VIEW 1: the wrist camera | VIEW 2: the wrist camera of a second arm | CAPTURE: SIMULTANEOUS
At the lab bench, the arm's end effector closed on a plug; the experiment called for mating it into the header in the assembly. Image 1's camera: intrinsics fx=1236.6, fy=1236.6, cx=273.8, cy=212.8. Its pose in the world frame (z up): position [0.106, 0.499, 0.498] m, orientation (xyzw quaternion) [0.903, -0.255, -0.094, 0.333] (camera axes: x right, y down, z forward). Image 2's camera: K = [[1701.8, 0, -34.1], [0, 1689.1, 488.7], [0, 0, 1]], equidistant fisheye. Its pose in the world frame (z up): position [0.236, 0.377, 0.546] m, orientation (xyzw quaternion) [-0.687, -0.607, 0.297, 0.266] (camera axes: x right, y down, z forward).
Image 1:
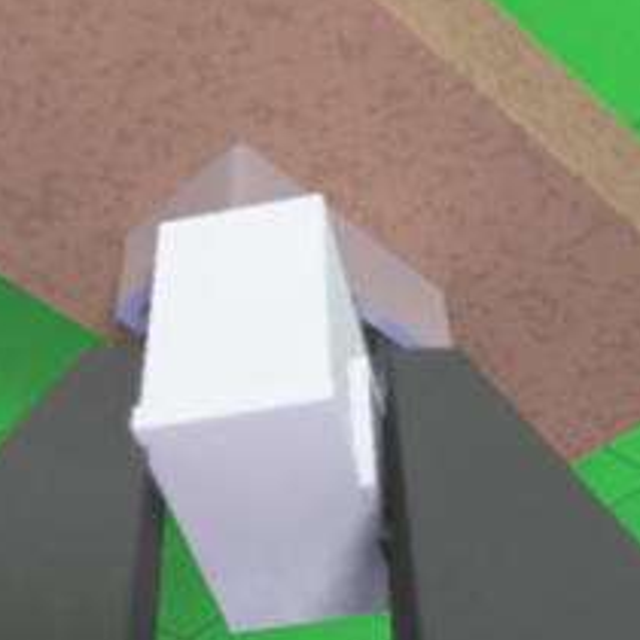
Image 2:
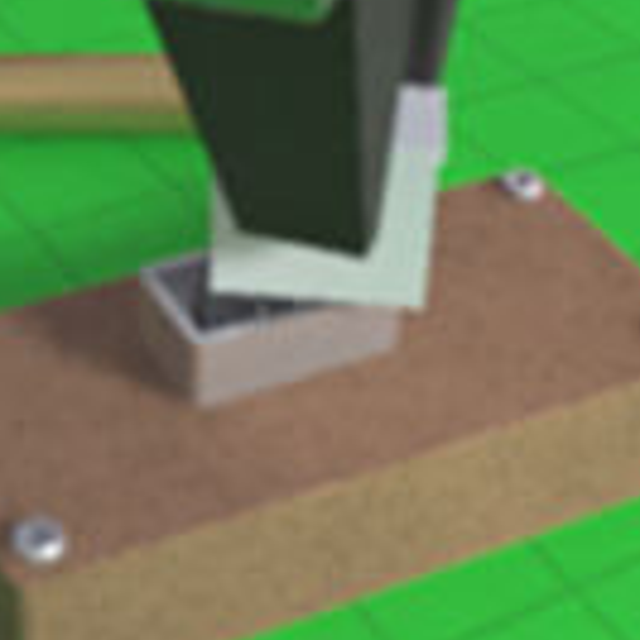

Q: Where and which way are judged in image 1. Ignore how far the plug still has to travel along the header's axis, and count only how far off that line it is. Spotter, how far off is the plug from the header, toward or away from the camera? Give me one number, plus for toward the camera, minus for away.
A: +6.5 mm
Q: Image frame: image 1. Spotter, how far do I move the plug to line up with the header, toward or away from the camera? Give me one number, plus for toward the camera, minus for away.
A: -6.5 mm
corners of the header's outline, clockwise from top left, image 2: [151, 272], [332, 223], [388, 281], [201, 335]
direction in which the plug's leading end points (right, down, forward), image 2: [0.08, 0.73, 0.68]
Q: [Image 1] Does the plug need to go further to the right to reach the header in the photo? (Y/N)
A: Y
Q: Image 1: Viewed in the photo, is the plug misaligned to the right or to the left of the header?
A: Left
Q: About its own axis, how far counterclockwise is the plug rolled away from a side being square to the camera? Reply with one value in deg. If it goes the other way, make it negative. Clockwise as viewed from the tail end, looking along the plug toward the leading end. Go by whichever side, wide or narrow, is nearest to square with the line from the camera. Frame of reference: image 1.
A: 13
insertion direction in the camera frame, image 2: [0.08, 0.73, 0.68]
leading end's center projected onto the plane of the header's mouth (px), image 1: [276, 295]
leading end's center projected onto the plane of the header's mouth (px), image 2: [319, 282]
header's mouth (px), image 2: [270, 276]
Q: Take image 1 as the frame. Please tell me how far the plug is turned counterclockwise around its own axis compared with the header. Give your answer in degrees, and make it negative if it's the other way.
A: -33
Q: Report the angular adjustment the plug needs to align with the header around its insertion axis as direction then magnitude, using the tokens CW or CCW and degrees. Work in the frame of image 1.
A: CCW 33
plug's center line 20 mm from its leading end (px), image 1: [276, 486]
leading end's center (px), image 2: [320, 267]
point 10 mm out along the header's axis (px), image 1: [289, 420]
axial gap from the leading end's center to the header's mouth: 2.4 mm
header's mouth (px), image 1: [288, 342]
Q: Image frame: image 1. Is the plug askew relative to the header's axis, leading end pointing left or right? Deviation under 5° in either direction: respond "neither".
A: neither
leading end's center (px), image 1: [276, 313]
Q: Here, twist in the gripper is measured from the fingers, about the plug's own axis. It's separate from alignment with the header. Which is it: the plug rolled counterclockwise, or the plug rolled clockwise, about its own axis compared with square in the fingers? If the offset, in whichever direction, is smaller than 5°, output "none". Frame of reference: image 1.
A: counterclockwise
